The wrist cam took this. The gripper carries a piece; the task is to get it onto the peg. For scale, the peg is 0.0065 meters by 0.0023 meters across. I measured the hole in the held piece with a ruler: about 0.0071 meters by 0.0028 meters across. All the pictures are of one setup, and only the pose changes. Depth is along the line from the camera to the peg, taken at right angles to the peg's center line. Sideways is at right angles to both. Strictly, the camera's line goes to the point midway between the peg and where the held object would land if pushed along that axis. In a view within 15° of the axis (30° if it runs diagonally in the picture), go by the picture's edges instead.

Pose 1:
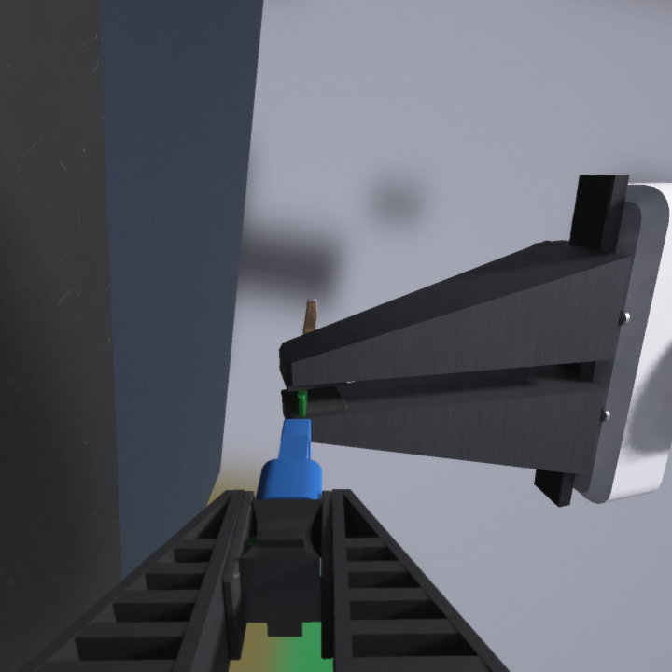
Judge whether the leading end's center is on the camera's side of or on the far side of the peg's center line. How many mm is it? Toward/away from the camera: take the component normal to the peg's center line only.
0.0 mm
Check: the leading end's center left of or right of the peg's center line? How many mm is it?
0.0 mm
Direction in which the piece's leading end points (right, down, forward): [-0.02, -0.32, 0.95]

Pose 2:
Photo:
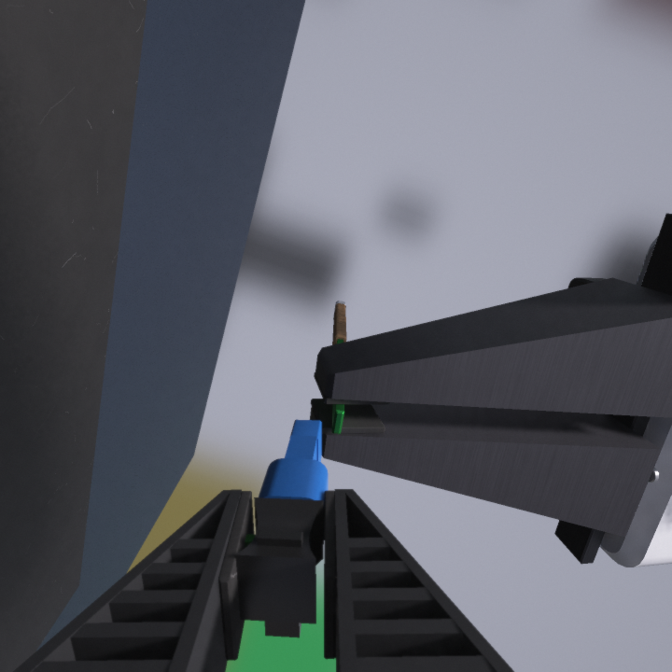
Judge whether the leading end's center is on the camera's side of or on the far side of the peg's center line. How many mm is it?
Far side, 3.4 mm
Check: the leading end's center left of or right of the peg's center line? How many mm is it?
Left, 7.0 mm
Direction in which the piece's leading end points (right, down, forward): [0.05, -0.32, 0.95]

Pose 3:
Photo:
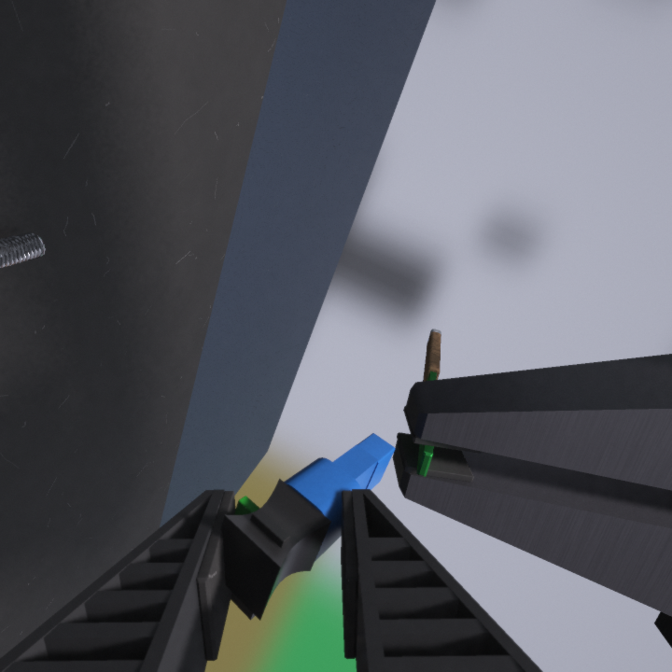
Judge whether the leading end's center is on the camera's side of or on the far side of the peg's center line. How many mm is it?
Camera's side, 0.8 mm
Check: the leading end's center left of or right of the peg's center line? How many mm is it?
Left, 11.3 mm
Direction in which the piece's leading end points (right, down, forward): [0.56, -0.19, 0.81]

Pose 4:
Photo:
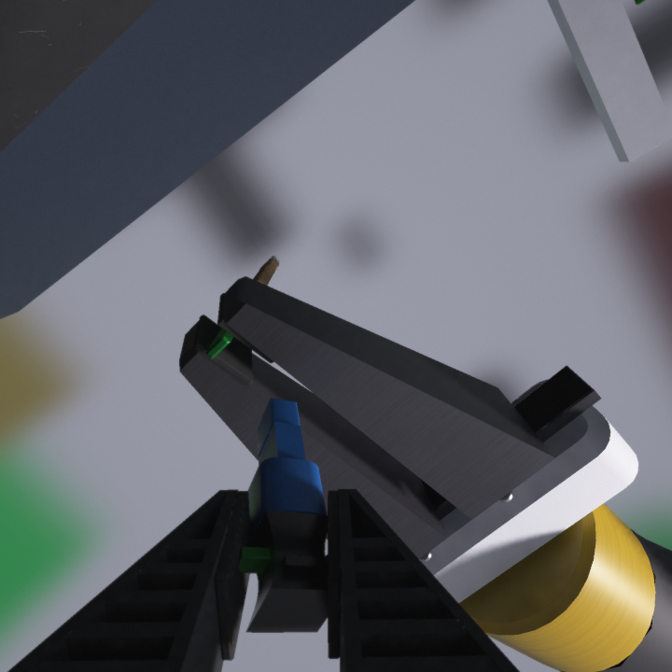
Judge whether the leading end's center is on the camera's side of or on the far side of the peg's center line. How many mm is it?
Far side, 8.7 mm
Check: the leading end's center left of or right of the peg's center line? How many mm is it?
Right, 18.6 mm
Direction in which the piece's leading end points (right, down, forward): [-0.17, -0.56, 0.81]

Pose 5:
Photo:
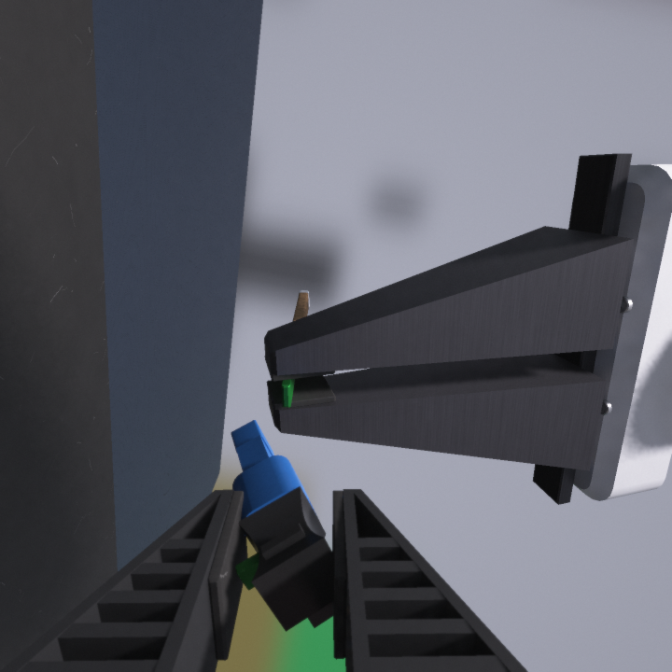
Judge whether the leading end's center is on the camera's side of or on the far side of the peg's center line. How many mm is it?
Far side, 7.3 mm
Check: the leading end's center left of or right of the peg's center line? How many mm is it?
Left, 5.7 mm
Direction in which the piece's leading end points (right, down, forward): [-0.35, -0.30, 0.89]

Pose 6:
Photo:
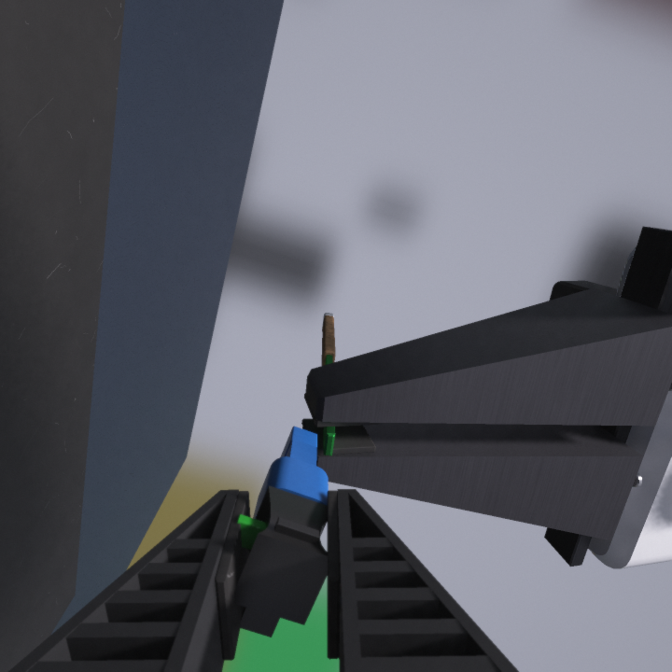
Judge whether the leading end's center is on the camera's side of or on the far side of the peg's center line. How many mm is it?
Camera's side, 0.3 mm
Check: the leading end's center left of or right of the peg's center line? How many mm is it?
Left, 7.8 mm
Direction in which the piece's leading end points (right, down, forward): [-0.02, -0.22, 0.97]

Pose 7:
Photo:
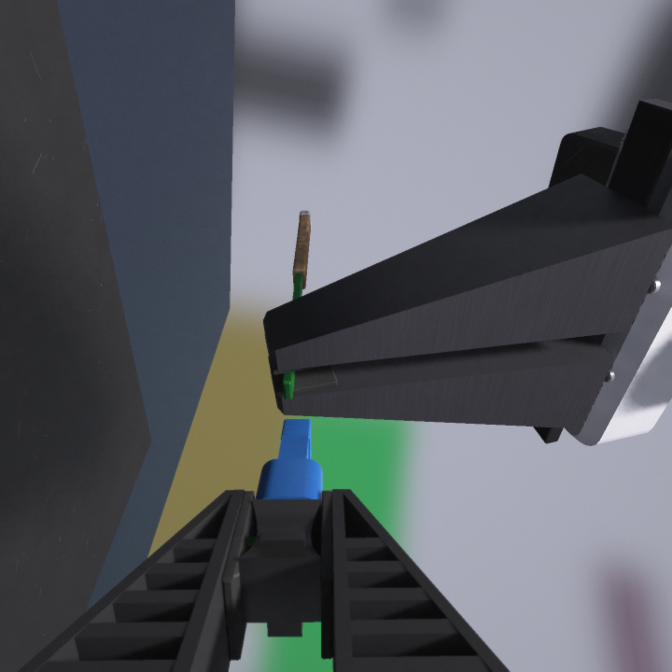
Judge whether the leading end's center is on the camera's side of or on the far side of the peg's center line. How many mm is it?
Far side, 2.3 mm
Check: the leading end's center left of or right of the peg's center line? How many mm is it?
Right, 3.6 mm
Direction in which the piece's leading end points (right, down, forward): [-0.02, -0.32, 0.95]

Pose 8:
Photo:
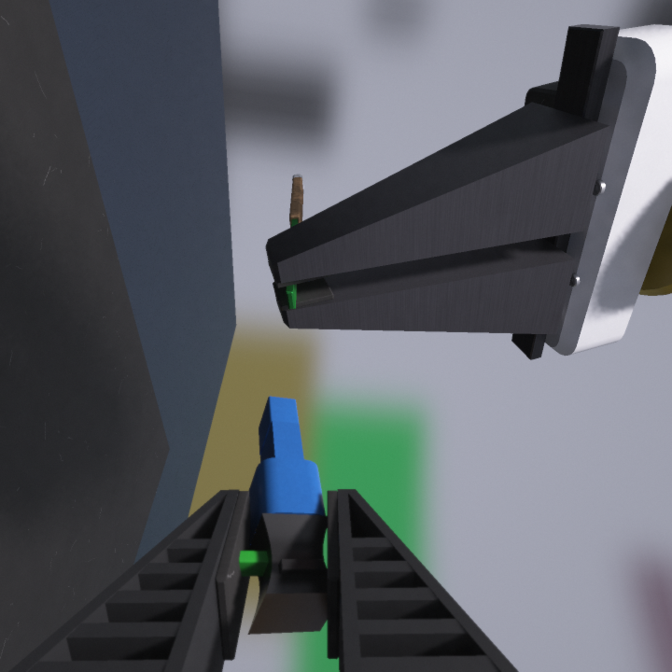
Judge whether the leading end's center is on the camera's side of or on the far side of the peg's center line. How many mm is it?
Far side, 2.7 mm
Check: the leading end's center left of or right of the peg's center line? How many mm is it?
Left, 1.6 mm
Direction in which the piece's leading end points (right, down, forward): [-0.17, -0.58, 0.80]
